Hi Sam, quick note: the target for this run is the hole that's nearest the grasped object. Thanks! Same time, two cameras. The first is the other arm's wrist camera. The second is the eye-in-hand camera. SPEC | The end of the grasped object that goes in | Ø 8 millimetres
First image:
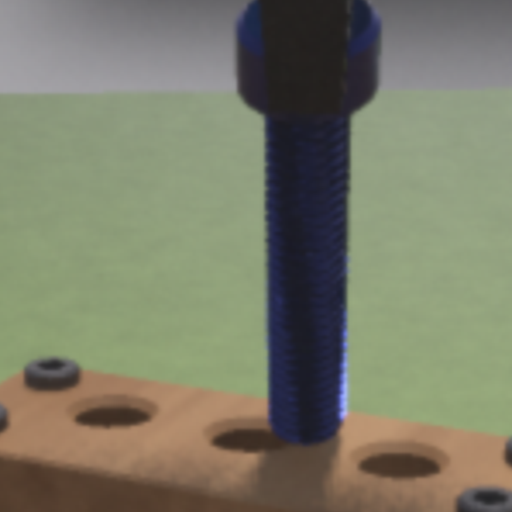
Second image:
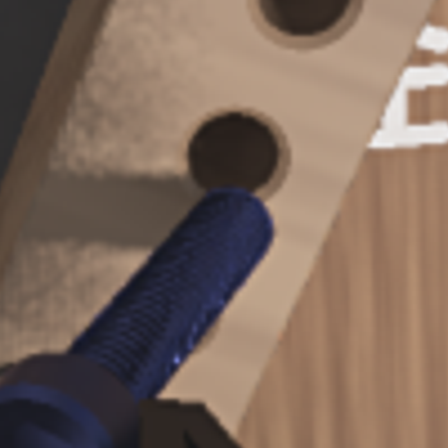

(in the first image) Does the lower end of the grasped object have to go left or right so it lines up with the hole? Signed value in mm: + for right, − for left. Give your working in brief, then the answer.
Tip at [306, 421], hole at [250, 434]
Gap along the axis ≈ 1.5 mm
Pushed straight in, it lands at [306, 435]
Its miss has a component of 55.0 px right
Scale that way ≈ 9.59 px/mm
Offset = 55.0 / 9.59 = 5.7 mm
Final answer: -5.7
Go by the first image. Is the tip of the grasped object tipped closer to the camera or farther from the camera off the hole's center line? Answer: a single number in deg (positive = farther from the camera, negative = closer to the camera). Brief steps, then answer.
If it were straight, the grasped object would be seen about 69° from end-on
It's seen about 47° from end-on
Its back end leans 69 - 47 = 22° closer to the camera, so its tip points farther from the camera
Final answer: 22
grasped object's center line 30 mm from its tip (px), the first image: [307, 174]
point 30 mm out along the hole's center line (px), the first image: [253, 139]
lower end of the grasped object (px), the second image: [234, 225]
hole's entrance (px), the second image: [233, 159]
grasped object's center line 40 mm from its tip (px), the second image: [65, 430]
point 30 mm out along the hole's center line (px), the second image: [259, 310]
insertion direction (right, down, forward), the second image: [0.02, -0.43, 0.90]
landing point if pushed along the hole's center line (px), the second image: [233, 218]
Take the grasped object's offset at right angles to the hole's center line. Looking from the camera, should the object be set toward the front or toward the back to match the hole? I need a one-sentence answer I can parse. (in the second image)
It should be set toward the front.
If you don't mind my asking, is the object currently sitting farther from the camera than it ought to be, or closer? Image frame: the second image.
farther
